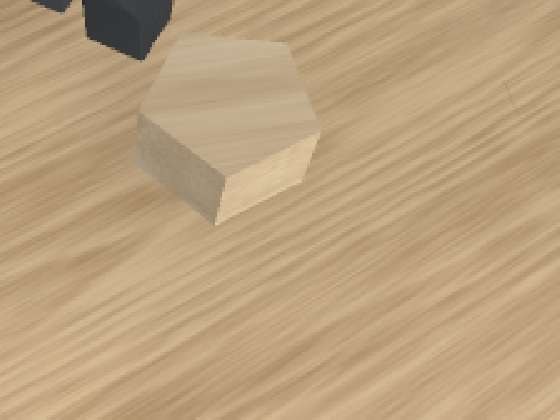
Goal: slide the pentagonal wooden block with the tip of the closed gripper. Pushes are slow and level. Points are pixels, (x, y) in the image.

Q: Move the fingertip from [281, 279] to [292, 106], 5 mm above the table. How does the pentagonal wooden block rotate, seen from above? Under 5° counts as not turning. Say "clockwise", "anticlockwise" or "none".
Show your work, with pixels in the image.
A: In the image, it goes mostly up.
The center of mass is at [225, 124]. Projected to the push's height, it's at [222, 137].
The push's line passes right of the center of mass.
Pushing up, right of the center of mass, turns it counterclockwise.
Answer: anticlockwise
